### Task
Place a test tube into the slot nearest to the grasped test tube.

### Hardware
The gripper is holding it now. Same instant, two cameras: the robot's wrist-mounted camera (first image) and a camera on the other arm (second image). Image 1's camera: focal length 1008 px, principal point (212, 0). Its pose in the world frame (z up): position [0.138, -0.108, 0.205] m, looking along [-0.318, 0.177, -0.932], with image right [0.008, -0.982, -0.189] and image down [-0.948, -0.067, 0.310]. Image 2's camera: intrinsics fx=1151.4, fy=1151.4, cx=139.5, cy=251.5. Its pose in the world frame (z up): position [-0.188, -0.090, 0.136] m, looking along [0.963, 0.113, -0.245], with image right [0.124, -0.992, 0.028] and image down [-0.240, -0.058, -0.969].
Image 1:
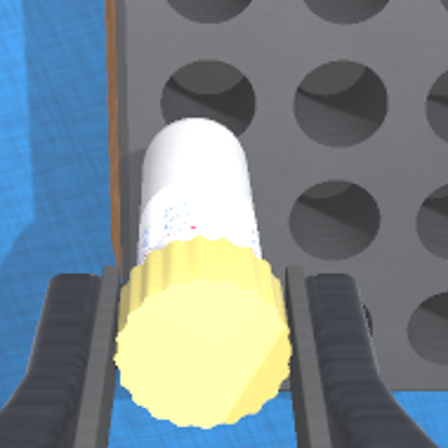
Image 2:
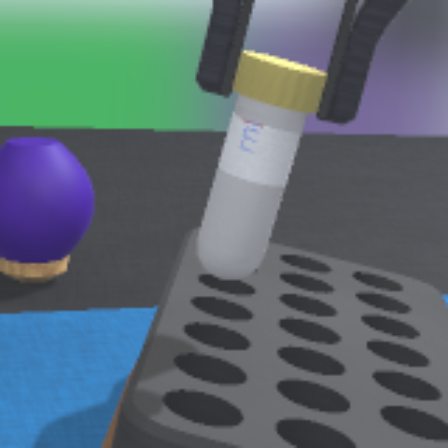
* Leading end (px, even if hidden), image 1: (193, 146)
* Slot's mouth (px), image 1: (208, 103)
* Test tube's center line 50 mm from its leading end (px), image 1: (204, 354)
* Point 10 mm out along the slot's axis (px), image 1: (208, 129)
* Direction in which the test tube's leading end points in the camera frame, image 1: [-0.04, -0.32, 0.95]
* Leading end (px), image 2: (221, 277)
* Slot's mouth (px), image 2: (216, 336)
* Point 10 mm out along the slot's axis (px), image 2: (227, 296)
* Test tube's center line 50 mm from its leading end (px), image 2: (284, 64)
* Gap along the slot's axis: 14 mm
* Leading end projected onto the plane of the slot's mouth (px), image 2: (206, 334)
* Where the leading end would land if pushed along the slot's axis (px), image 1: (194, 108)
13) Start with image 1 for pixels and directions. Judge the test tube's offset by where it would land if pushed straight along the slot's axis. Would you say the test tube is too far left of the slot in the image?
Yes
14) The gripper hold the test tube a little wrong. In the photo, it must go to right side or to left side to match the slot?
Right side
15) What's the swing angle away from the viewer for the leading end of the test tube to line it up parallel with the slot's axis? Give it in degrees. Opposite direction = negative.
0
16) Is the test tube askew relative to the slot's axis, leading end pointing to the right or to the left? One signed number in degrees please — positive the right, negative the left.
-2
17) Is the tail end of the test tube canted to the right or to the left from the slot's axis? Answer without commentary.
Right
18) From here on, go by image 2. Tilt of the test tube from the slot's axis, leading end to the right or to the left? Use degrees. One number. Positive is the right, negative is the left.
-2
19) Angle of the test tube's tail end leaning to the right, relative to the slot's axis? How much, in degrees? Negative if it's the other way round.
2
